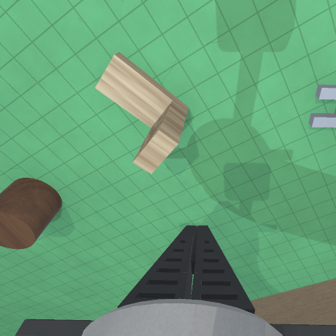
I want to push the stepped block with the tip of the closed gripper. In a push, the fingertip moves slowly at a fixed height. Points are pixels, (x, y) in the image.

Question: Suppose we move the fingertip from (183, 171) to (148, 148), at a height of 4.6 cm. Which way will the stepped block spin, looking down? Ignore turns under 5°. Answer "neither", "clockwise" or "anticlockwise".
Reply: clockwise
